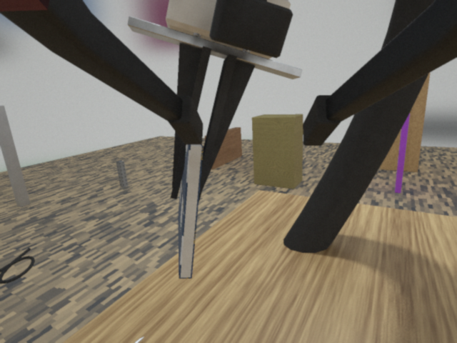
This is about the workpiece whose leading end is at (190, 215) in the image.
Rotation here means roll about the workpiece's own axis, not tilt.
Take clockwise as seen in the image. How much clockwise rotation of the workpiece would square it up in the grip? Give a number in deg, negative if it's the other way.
8

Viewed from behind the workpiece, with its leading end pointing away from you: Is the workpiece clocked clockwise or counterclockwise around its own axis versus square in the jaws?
clockwise

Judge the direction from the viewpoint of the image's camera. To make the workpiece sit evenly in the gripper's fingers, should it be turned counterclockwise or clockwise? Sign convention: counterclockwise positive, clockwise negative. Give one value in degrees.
-8

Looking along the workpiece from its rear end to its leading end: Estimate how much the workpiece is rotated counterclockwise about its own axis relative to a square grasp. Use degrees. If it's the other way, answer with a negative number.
-8
